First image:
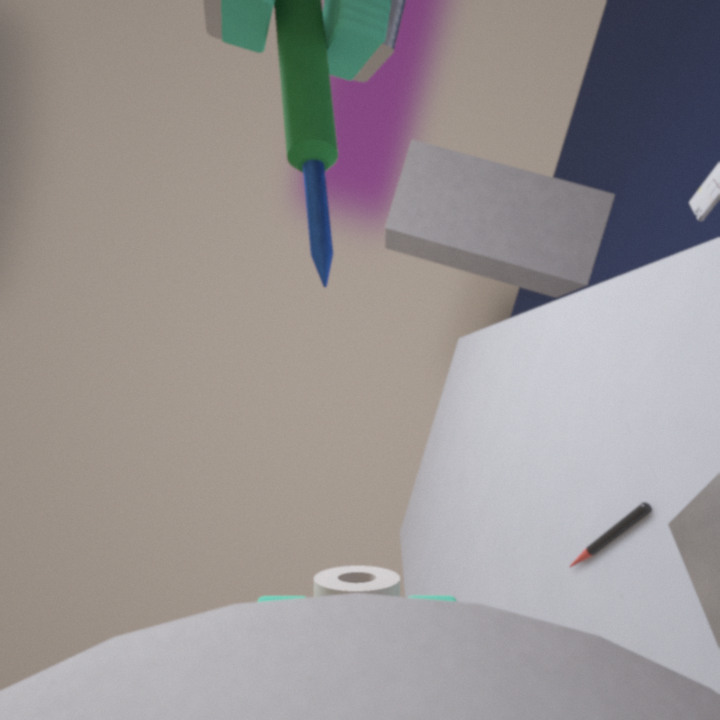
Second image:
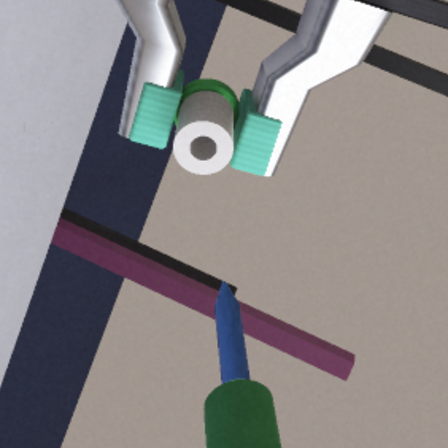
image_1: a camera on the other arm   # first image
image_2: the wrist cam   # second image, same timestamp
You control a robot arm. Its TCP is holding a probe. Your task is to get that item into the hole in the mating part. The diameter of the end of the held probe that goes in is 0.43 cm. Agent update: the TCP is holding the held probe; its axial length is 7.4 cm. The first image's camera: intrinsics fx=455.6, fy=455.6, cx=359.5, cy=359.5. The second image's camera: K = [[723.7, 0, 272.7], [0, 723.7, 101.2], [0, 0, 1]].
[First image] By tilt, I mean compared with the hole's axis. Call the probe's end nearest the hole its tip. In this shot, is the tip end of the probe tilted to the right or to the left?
It's tilted to the right.

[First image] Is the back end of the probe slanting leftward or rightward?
It slants leftward.

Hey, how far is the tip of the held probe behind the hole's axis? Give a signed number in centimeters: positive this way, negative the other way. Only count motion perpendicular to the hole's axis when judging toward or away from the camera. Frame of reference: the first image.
-0.11

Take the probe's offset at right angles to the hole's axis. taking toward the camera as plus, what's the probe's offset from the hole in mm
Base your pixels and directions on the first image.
+1.1 mm

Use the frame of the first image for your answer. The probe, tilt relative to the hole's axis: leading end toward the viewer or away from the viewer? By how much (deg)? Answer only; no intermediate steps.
toward, 1°

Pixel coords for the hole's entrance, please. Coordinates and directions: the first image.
[356, 577]

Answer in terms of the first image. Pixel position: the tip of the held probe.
[325, 287]

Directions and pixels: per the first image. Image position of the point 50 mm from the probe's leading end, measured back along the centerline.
[302, 53]

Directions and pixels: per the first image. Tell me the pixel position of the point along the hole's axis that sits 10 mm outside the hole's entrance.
[356, 514]

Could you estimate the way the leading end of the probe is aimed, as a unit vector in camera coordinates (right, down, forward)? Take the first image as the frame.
[0.11, 0.98, -0.19]

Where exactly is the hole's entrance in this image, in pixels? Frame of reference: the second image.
[203, 148]

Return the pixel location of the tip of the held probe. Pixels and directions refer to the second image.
[224, 282]

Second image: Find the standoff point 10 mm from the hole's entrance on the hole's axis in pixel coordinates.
[201, 168]

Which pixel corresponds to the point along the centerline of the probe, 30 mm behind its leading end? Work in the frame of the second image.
[241, 425]

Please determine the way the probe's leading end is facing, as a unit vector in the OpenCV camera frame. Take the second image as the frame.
[-0.14, -0.43, 0.89]

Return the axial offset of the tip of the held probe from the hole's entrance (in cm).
4.98 cm

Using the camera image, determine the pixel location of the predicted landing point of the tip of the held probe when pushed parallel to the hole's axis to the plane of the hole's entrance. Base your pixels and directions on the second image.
[227, 150]

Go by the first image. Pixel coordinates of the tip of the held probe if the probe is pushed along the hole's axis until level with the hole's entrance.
[322, 579]
